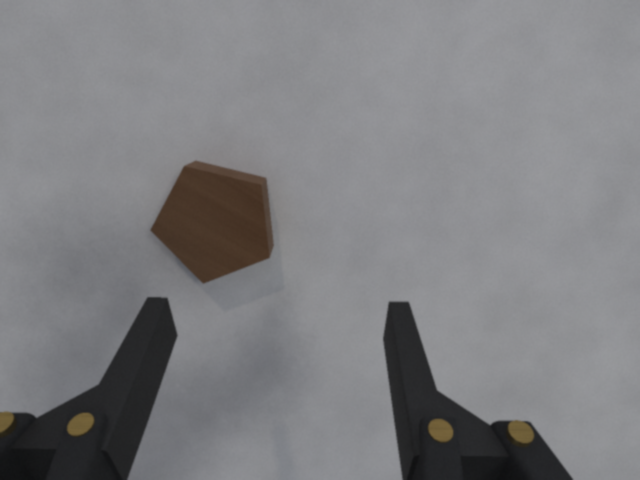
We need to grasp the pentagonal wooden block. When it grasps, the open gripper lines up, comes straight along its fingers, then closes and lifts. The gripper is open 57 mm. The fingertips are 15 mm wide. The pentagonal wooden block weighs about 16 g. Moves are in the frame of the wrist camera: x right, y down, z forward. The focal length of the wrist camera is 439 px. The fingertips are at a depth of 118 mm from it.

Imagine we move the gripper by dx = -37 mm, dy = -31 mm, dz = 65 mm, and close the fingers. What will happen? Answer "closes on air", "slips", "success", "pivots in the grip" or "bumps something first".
success

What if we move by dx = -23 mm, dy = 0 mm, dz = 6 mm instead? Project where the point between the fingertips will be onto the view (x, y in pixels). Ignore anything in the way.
(200, 315)

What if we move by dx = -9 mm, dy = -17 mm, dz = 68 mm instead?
(272, 249)
